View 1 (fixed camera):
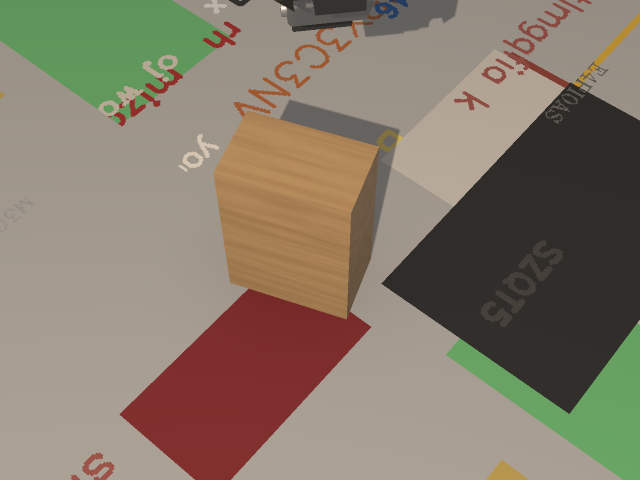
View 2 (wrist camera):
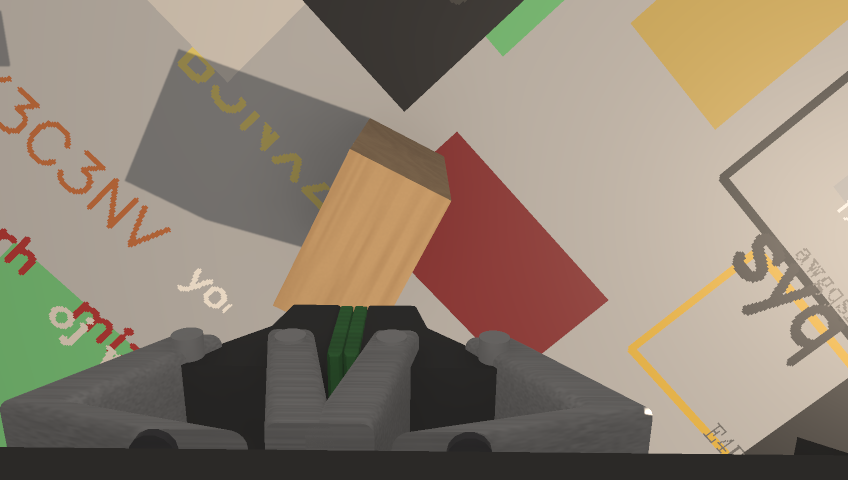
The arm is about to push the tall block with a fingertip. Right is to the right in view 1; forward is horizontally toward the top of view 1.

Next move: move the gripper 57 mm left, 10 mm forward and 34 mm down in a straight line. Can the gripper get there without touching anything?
Yes.
